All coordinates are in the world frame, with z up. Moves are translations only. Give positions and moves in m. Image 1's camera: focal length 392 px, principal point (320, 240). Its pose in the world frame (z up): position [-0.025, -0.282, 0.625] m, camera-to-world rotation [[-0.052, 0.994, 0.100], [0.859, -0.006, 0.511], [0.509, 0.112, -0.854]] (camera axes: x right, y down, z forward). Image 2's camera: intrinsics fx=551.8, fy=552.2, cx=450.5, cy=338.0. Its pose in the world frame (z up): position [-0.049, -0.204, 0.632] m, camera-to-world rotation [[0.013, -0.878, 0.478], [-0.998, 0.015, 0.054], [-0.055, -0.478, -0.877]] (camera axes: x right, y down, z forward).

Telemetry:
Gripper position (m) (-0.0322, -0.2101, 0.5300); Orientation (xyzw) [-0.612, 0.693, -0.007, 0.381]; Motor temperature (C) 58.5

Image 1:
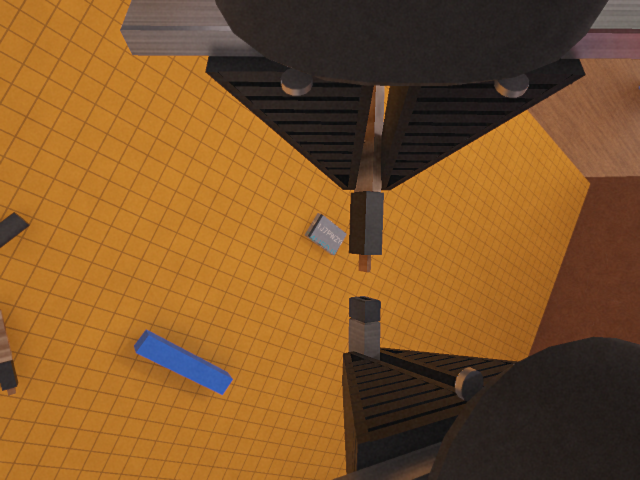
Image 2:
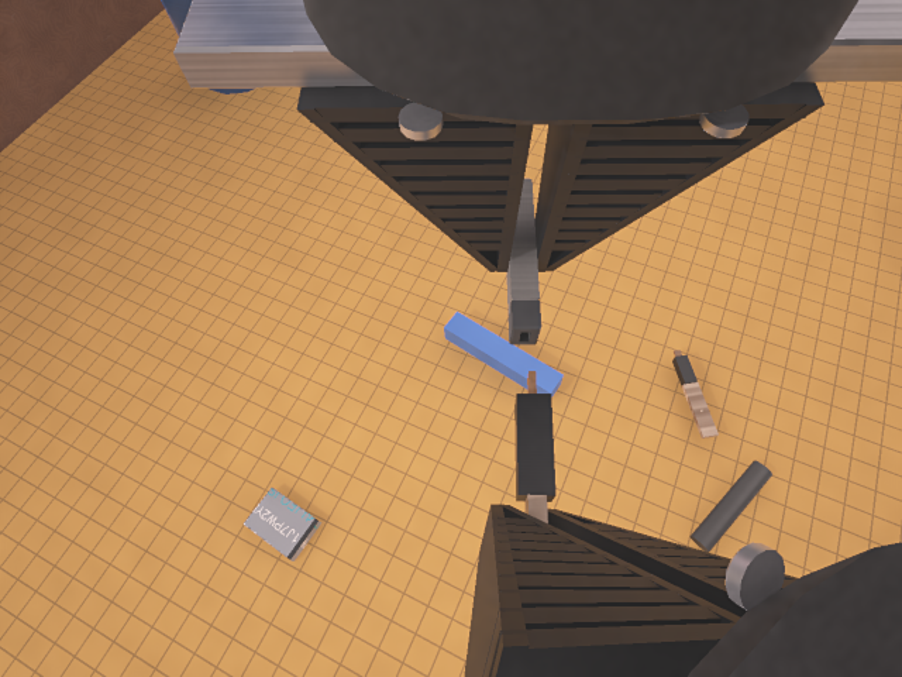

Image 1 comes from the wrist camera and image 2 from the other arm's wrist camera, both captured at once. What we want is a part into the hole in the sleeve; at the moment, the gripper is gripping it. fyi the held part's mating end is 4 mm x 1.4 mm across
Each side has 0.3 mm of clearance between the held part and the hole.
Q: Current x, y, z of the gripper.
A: (-0.0322, -0.2101, 0.5300)
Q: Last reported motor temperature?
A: 58.5 C
